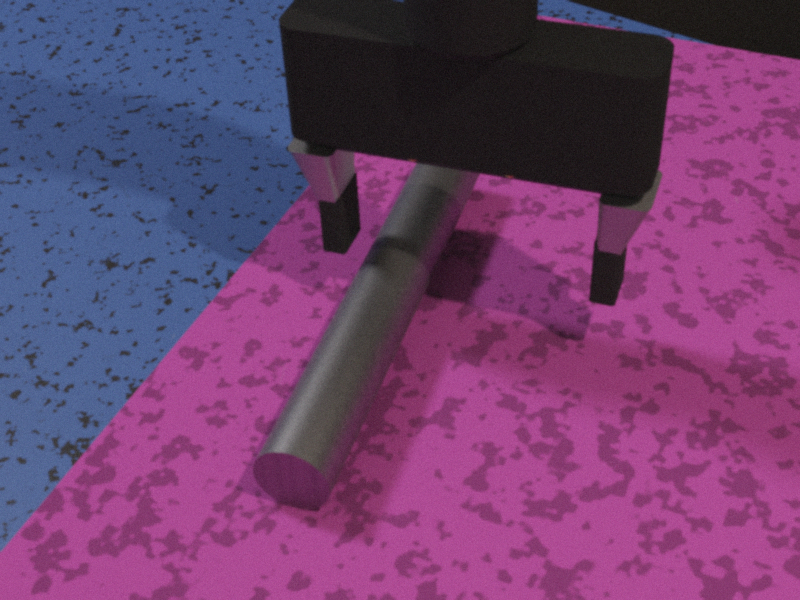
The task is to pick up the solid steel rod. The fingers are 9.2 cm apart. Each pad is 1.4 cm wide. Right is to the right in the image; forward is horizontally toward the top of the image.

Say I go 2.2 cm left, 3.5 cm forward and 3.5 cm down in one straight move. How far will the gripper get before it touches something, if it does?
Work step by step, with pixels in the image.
Path of the gripper's tip: (470, 264) to (411, 277)
Height above the table: 2.4 cm to -1.0 cm
After 3.8 cm, a finger hits the table at (310, 237).
Answer: About 3.8 cm
